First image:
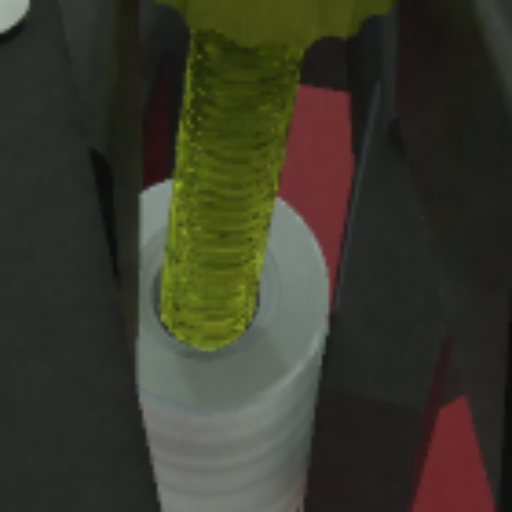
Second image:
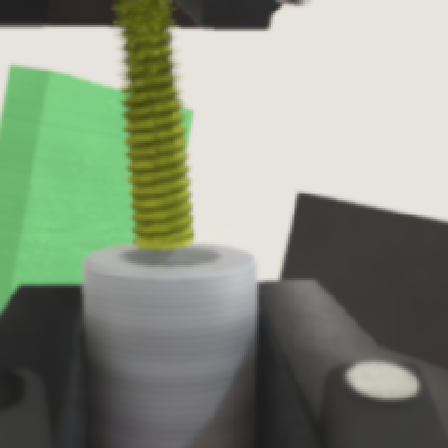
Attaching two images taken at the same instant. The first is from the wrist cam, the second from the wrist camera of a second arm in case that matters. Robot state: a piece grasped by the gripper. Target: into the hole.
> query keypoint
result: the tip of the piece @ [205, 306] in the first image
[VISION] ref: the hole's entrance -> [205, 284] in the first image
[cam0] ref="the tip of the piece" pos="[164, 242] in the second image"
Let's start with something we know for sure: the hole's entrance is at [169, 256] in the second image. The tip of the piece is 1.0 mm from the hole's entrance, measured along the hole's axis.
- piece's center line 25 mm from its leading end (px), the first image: [245, 58]
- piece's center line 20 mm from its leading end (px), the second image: [145, 20]
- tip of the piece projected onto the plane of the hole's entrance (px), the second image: [164, 252]
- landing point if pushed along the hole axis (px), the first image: [205, 313]
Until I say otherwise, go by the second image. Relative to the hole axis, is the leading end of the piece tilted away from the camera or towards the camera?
away
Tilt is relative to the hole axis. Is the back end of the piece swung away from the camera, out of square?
No
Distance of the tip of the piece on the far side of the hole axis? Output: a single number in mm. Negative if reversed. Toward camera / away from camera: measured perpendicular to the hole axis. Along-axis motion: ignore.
2
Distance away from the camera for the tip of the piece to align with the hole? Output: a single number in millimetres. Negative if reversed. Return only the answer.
-2
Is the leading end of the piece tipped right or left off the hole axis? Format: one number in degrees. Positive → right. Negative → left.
4.4
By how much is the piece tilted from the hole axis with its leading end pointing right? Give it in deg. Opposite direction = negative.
4.4
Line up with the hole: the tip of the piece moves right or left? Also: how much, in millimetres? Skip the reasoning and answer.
0 mm
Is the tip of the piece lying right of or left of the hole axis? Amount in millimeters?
0 mm
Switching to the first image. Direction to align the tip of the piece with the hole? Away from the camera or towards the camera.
away
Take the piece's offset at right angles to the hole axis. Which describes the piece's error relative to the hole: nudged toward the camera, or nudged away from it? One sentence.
It's nudged toward the camera.
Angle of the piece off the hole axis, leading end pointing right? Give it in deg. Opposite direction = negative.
-5.6
